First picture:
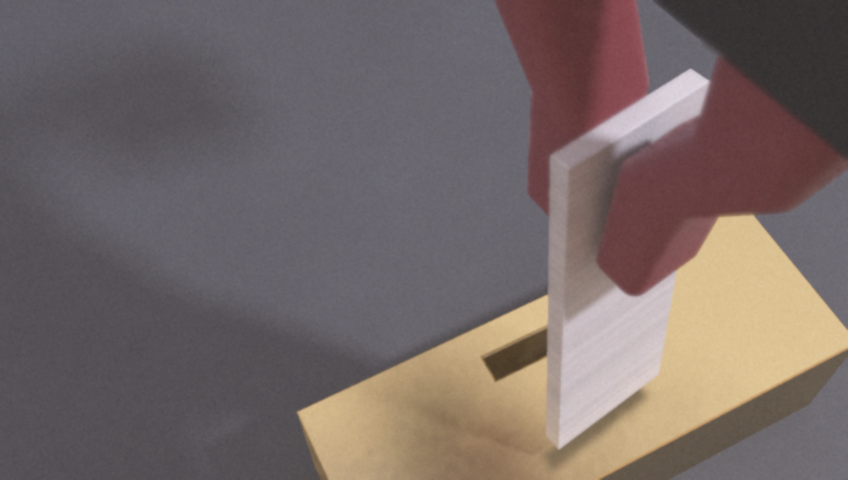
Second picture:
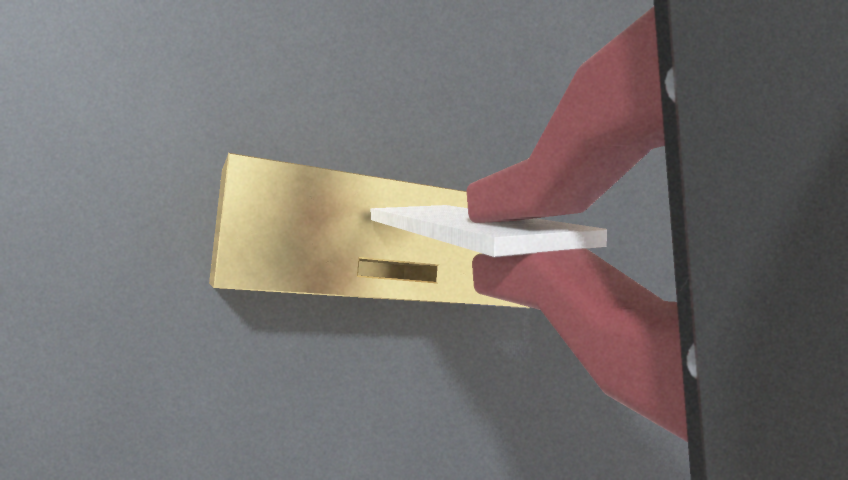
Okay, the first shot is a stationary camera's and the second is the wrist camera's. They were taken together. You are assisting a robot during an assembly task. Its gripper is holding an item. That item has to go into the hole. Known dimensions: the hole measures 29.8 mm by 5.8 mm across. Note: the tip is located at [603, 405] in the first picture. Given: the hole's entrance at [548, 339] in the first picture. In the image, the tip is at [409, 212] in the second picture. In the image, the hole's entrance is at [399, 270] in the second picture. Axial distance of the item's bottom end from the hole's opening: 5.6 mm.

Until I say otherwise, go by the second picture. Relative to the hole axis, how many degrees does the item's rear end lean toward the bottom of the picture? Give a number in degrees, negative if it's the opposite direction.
+9
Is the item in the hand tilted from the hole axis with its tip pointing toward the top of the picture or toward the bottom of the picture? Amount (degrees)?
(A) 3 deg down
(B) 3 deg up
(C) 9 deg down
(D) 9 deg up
D
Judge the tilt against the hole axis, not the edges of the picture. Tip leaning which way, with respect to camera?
Away from the camera.
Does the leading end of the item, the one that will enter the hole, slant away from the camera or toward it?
away
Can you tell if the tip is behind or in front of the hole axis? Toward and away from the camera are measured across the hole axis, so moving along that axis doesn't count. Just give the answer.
behind
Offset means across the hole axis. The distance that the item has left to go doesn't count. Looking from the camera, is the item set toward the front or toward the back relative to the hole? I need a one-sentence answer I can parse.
It is set toward the back.
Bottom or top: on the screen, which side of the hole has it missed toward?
top
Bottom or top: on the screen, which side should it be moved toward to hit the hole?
bottom
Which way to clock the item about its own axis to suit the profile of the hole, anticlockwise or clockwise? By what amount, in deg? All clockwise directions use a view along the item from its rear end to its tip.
clockwise, 10 deg
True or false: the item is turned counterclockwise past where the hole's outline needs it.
True
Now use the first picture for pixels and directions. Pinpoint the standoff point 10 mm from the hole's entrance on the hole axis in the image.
[552, 319]
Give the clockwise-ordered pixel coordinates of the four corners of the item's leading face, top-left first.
[545, 436], [645, 363], [658, 375], [558, 450]
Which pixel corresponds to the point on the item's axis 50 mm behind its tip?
[618, 253]
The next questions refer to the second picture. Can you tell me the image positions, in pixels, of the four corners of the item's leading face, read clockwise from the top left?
[370, 208], [445, 205], [445, 215], [370, 219]
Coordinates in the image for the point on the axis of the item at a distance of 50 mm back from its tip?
[479, 226]
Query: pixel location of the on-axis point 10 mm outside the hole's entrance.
[410, 271]
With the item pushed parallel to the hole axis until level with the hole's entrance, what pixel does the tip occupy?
[403, 213]
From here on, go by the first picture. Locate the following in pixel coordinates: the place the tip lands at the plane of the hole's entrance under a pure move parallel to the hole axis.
[599, 415]
